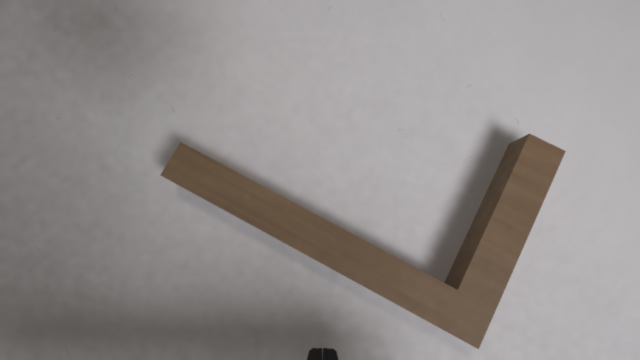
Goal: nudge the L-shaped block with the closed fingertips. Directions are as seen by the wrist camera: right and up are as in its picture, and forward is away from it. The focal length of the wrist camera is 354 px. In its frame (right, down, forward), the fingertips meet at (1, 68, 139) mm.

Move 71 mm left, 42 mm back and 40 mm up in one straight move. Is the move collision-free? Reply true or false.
true
